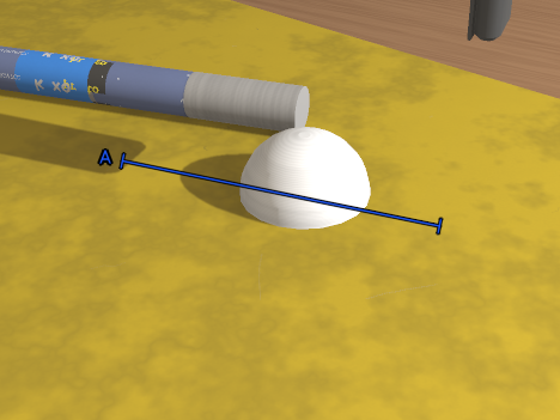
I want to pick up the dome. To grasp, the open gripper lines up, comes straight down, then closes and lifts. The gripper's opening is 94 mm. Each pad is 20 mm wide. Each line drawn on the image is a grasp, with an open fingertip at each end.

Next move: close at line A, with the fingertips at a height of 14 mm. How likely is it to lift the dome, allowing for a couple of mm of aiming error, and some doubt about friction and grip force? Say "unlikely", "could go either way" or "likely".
unlikely
